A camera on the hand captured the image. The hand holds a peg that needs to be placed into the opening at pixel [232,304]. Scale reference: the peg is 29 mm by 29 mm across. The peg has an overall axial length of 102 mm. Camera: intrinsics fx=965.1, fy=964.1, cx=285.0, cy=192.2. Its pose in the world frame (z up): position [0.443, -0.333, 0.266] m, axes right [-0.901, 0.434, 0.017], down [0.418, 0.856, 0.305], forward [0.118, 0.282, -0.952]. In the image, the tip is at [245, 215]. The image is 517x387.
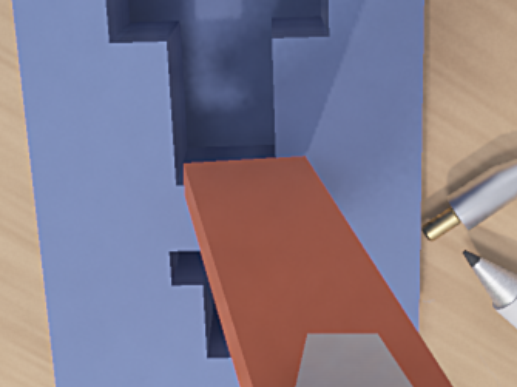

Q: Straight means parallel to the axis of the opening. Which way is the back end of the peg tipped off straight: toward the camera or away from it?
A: The back end is tipped away from the camera.
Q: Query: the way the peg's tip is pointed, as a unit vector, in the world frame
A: [0.13, -0.17, -0.98]
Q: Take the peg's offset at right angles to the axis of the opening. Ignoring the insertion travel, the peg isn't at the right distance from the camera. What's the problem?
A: It's too close to the camera.
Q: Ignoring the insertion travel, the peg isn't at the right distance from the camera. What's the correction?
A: Move it farther from the camera.
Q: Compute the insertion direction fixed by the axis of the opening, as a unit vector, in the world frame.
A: [0.00, 0.00, -1.00]
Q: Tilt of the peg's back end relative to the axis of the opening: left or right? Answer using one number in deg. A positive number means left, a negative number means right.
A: -11
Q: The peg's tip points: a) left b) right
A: a
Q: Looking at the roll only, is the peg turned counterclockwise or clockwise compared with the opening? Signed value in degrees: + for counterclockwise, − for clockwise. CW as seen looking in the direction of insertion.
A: -2
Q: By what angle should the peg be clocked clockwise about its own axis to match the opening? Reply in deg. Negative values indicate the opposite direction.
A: -2
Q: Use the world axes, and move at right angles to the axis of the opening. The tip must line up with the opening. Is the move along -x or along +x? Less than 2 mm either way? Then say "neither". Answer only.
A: +x
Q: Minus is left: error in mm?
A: 1.5 mm
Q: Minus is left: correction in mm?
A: -1.5 mm
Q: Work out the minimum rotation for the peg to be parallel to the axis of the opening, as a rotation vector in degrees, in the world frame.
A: [10, 8, 0]
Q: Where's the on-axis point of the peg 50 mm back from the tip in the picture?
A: [288, 320]
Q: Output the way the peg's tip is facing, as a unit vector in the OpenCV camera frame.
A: [-0.21, -0.39, 0.90]
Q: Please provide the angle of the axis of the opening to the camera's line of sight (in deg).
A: 24°
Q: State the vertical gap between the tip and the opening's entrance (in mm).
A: 9.0 mm
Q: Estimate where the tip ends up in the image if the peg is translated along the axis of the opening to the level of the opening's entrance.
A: [246, 204]
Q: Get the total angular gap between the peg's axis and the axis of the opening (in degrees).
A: 12°
